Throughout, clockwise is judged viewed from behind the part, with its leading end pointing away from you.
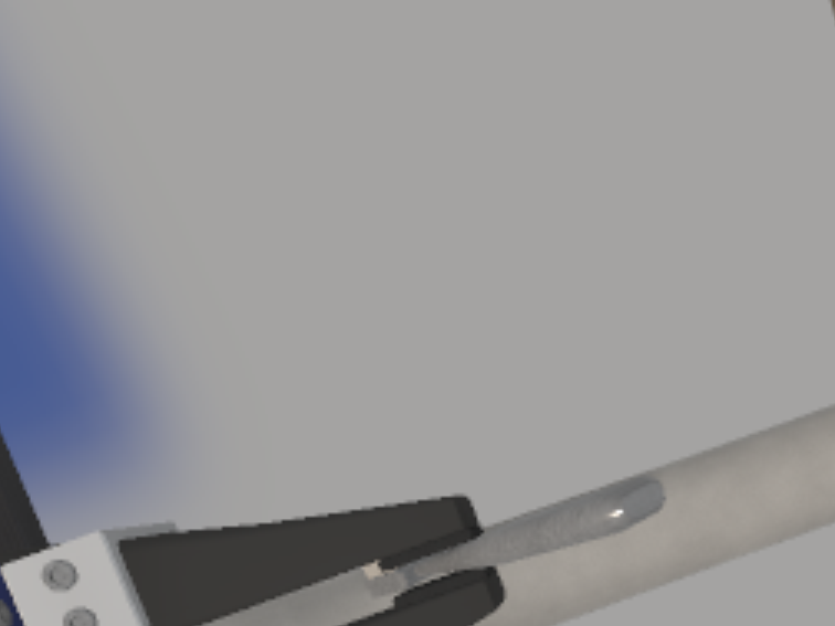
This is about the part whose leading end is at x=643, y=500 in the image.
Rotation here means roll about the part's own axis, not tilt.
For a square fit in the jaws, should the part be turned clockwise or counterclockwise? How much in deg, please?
Counterclockwise, 7°

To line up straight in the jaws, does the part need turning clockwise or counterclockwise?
Counterclockwise
